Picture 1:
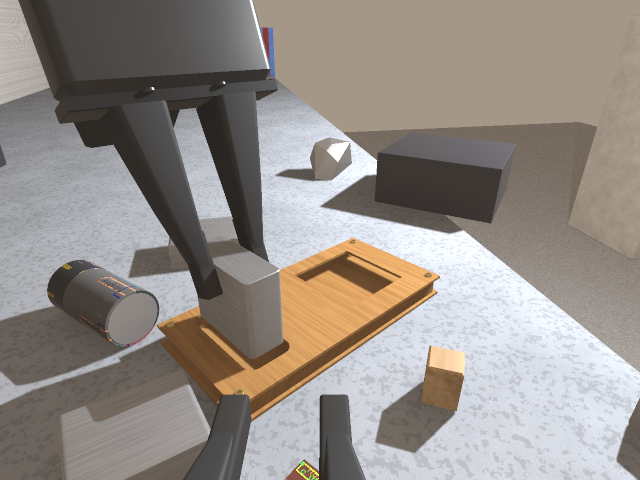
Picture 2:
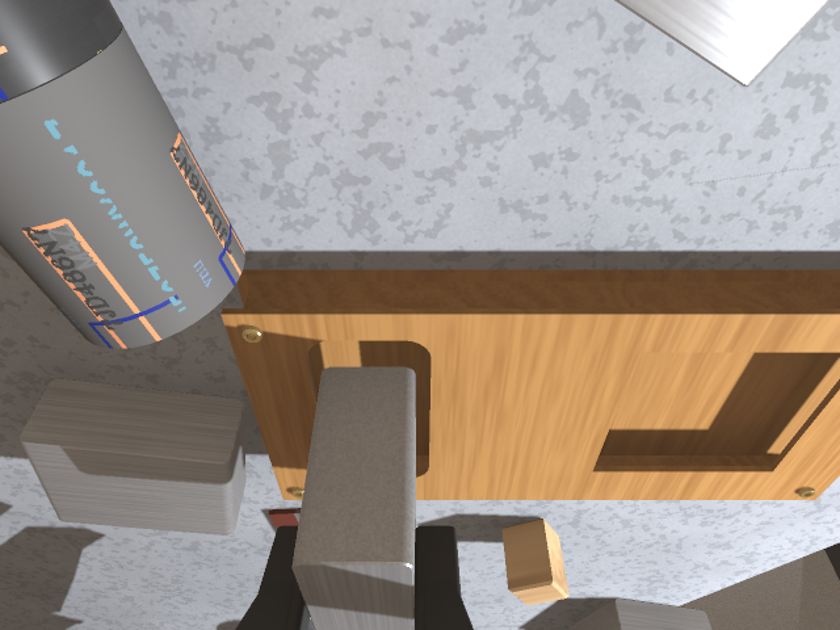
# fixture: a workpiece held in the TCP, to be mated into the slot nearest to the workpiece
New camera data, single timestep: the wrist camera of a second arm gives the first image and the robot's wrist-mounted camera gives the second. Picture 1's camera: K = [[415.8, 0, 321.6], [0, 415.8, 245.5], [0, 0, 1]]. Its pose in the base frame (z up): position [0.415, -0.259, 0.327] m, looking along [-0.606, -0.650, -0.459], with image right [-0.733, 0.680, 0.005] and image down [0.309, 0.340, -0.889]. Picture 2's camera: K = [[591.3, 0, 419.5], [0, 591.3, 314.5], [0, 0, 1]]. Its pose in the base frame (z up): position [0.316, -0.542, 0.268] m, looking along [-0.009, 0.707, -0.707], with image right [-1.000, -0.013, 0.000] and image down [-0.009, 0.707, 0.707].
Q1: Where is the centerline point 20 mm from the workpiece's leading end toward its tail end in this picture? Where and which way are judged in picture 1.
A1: (236, 296)
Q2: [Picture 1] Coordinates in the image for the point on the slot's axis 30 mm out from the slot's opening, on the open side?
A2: (235, 285)
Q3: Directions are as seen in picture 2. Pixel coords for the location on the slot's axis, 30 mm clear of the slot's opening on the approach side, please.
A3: (367, 535)
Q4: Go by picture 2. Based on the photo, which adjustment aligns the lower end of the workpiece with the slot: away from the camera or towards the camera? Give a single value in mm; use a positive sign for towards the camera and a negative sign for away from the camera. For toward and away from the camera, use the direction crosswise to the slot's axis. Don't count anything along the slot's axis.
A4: 0.6
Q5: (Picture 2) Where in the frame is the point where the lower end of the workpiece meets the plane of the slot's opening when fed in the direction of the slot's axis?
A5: (375, 420)
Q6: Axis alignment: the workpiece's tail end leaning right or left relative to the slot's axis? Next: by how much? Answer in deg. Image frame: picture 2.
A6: 0 degrees
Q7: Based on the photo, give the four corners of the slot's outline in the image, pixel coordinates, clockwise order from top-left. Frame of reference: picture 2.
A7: (303, 340), (431, 340), (428, 478), (332, 478)
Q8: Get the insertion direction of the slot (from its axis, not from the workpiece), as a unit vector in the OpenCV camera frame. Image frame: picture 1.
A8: [-0.01, 0.89, 0.46]
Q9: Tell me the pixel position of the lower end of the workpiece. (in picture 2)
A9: (374, 432)
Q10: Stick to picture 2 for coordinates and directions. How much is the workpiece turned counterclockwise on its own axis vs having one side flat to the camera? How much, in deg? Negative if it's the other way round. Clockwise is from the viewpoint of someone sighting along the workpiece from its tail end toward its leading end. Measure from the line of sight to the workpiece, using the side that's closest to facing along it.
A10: 5
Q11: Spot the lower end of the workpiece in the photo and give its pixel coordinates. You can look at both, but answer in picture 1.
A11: (240, 327)
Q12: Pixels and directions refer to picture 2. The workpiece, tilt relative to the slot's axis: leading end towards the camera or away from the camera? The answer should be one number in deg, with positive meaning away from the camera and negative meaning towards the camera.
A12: 0
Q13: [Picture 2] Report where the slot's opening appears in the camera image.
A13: (374, 419)
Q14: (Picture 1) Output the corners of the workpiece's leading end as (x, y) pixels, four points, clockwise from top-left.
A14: (198, 314), (230, 300), (285, 341), (252, 361)
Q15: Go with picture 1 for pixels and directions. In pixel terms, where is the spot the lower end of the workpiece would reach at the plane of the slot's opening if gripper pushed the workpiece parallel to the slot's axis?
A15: (240, 332)
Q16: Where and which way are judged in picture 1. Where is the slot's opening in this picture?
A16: (240, 332)
